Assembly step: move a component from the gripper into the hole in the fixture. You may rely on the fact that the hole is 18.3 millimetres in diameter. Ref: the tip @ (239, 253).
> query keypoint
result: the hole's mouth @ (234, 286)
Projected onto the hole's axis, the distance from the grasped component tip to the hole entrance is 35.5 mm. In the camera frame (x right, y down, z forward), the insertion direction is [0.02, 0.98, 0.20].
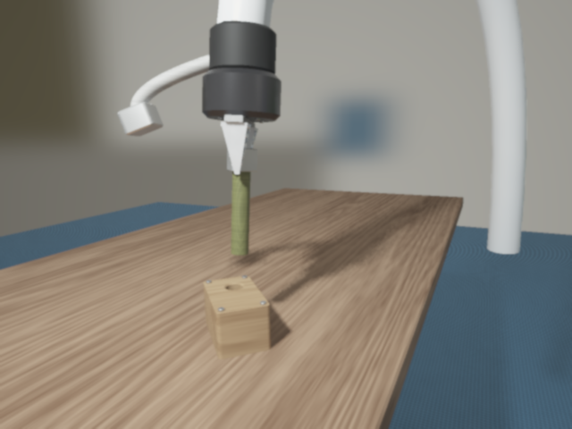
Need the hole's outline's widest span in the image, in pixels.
18 px

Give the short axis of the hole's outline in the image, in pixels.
6 px

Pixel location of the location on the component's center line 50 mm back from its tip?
(240, 204)

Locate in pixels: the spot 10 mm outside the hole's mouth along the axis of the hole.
(233, 277)

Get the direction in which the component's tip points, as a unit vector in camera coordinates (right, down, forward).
[-0.04, 0.99, 0.15]

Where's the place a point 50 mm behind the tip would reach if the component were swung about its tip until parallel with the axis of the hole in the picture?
(237, 205)

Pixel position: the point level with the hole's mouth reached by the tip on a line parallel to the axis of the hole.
(241, 285)

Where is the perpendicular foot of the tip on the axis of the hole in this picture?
(232, 253)

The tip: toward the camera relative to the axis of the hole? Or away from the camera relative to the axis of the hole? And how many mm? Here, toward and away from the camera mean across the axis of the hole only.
Can't tell exactly from this view: probably between 5.0 mm toward and 7.0 mm away. I'd look again from closer, or from another side.

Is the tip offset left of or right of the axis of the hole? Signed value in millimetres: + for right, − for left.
7.2

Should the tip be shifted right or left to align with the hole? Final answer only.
Left

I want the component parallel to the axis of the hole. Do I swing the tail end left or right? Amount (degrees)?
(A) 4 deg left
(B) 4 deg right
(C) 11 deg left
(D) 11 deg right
A
